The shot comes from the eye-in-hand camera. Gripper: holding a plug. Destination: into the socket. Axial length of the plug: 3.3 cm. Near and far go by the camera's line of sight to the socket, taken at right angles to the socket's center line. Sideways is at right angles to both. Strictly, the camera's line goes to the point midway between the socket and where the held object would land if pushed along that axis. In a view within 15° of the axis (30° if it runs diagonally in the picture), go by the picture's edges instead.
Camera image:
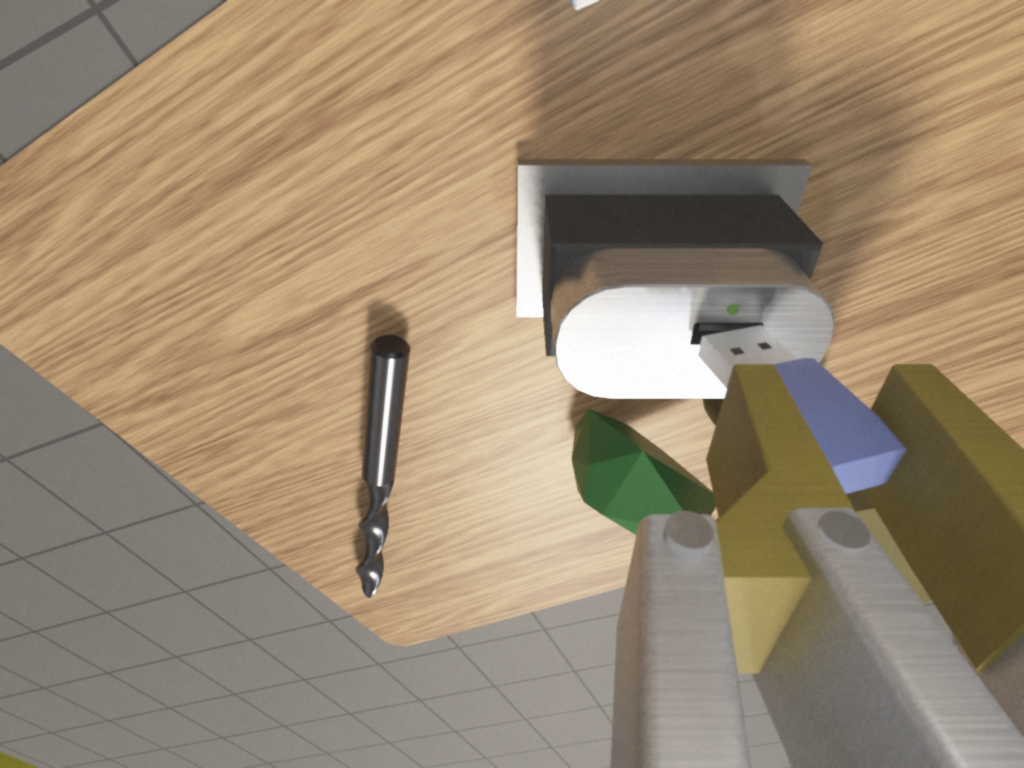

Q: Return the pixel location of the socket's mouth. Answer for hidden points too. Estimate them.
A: [726, 334]
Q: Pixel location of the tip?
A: [729, 340]
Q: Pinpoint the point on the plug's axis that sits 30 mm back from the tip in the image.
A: [846, 461]
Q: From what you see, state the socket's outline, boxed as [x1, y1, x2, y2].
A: [688, 322, 764, 345]
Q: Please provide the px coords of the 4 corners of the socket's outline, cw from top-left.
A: [694, 322], [764, 322], [757, 345], [688, 345]
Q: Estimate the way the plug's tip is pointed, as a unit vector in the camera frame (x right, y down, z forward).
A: [-0.28, -0.62, 0.73]
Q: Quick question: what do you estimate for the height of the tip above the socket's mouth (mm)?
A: 2 mm
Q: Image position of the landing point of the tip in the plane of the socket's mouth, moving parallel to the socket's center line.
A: [726, 334]
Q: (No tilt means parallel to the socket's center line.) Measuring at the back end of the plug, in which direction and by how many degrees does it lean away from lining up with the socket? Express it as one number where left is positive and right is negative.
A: -13.0°
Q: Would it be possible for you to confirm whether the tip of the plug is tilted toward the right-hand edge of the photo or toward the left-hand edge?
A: It is tilted toward the left-hand edge.
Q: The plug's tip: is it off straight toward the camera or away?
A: Toward, by 10.5°.
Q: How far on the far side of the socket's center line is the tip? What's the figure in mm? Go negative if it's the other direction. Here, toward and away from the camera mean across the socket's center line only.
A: 0
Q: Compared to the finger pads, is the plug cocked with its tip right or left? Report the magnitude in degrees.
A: left, 16.5 deg
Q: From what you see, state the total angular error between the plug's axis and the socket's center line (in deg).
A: 16.6 deg
